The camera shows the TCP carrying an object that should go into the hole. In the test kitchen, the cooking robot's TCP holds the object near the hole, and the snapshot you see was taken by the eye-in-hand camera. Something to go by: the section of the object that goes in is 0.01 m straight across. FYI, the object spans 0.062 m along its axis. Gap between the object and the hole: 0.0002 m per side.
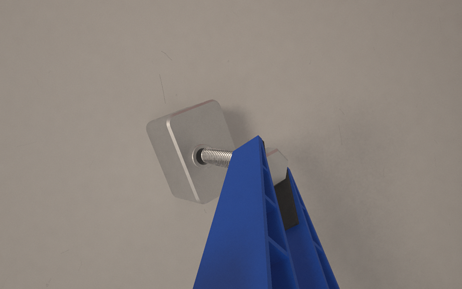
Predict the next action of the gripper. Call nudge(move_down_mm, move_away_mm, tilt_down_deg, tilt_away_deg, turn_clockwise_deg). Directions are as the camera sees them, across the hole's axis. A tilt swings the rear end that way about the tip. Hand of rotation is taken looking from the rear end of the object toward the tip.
nudge(0.7, -0.6, -6, -1, 0)
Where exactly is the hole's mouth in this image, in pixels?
(203, 156)
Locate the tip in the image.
(207, 155)
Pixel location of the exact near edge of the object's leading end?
(200, 155)
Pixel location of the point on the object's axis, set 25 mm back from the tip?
(230, 159)
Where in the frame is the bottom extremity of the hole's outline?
(203, 164)
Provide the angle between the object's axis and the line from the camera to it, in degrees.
29
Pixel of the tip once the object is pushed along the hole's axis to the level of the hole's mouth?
(204, 155)
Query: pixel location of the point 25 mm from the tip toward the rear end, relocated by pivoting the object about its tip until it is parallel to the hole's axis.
(229, 154)
